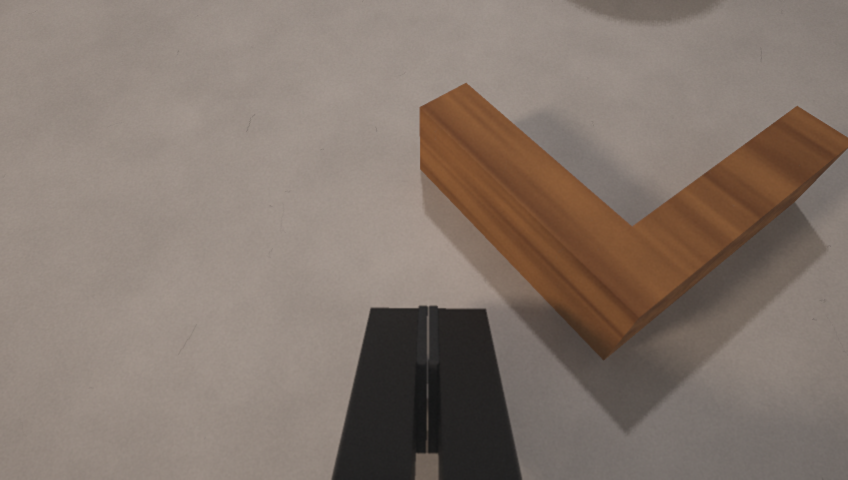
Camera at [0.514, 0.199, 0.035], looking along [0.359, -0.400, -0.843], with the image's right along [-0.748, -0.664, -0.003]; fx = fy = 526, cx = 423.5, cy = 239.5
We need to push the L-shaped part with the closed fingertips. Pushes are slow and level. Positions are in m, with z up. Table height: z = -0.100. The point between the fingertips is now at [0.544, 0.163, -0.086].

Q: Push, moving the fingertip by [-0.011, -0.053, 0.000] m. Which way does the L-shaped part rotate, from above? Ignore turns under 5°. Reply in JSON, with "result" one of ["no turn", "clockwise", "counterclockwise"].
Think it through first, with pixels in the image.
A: The push goes from [427, 346] to [585, 232].
In the image, it goes mostly right.
The center of mass is at [619, 212].
The push's line passes through the center of mass.
Pushing right, through the center of mass, slides it with almost no turn.
Answer: {"result": "no turn"}
